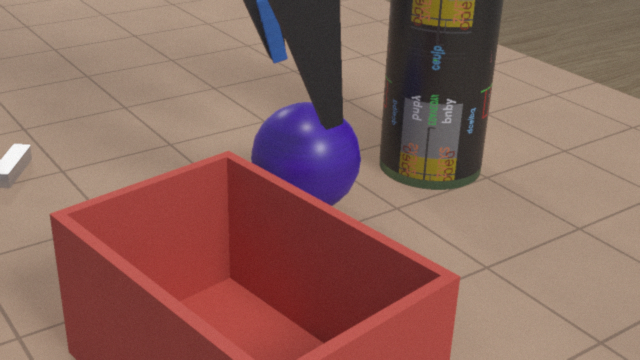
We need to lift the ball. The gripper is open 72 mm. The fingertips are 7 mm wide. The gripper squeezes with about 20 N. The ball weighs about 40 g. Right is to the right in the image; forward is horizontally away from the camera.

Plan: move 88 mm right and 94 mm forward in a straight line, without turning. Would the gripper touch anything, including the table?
Yes.
